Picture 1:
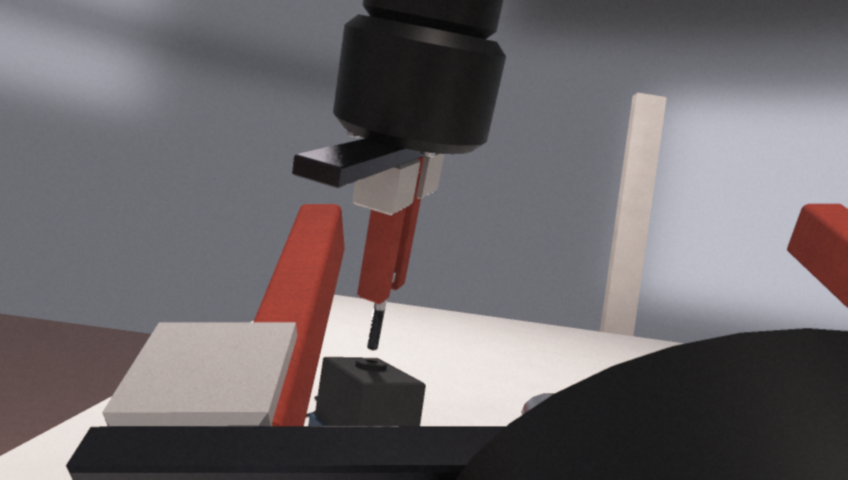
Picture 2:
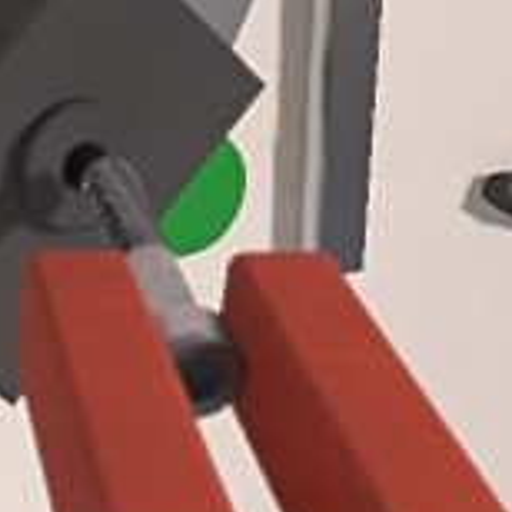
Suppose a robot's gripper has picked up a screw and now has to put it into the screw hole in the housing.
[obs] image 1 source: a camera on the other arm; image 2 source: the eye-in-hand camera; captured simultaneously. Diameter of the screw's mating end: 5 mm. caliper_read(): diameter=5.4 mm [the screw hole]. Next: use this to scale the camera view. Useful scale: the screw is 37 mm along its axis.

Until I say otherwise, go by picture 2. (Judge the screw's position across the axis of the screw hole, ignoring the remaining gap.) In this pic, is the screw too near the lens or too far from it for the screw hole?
Too near
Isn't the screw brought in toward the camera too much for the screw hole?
Yes
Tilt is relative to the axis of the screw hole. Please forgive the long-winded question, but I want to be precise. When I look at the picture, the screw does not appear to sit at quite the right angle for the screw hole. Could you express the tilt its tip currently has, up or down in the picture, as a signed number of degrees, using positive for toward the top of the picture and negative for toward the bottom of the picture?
+17°
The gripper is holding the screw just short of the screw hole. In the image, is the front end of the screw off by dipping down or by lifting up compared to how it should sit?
up
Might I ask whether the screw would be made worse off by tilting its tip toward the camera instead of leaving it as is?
No
